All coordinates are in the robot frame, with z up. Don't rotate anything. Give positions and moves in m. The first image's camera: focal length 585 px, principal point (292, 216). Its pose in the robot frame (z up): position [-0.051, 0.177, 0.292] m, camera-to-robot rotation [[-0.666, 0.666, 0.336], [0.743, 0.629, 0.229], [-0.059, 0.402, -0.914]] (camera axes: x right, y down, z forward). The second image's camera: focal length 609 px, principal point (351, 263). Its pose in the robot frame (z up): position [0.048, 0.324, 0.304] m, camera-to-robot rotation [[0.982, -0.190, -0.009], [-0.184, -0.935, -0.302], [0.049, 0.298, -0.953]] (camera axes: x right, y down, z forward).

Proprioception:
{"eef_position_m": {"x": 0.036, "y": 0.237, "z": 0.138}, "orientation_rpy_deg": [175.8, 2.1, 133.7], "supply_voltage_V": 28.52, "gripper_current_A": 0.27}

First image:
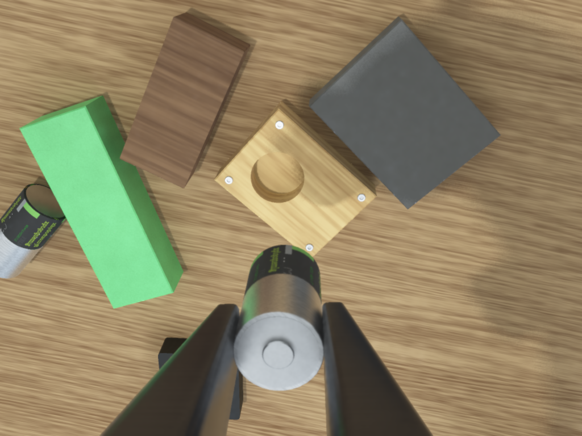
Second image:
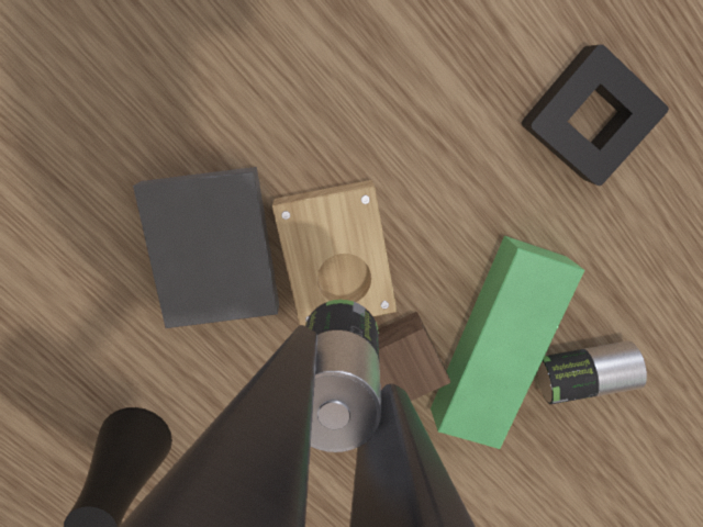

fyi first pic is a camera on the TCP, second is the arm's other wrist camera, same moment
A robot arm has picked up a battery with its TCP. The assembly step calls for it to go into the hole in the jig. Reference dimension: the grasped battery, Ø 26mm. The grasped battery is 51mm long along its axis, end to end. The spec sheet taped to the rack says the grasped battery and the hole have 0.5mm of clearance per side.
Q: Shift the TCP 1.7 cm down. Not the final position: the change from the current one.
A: {"x": 0.000, "y": 0.000, "z": -0.017}
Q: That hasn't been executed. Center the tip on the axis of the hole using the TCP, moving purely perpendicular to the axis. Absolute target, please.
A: {"x": 0.038, "y": 0.226, "z": 0.138}
